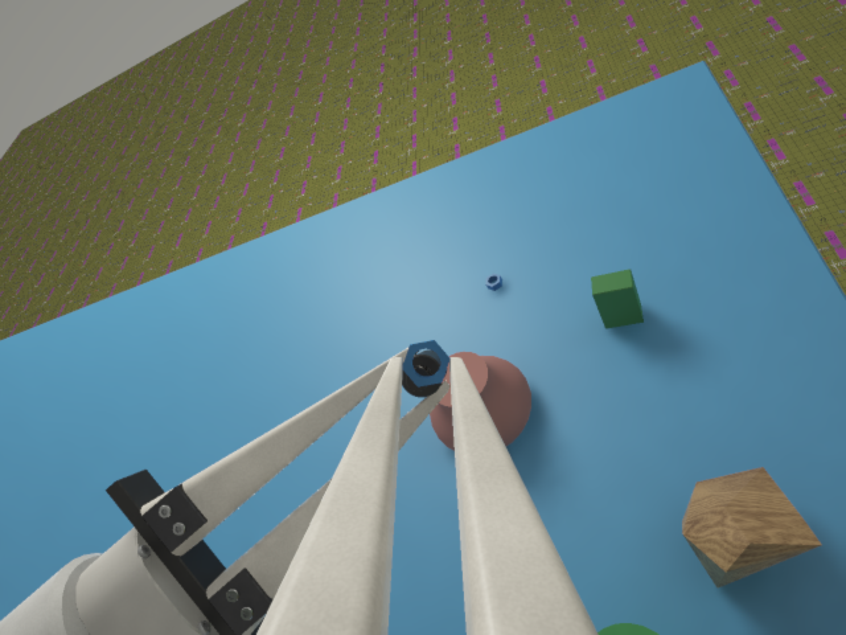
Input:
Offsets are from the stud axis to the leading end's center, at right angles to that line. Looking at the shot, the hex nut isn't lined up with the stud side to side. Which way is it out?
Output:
Right

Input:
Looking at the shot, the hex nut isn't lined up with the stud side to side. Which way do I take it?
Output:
Left

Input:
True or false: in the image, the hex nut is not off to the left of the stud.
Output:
True

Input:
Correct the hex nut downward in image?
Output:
Yes

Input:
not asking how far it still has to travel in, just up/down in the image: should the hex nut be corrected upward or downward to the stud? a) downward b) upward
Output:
a

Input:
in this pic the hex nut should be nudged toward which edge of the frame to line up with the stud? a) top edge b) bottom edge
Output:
b
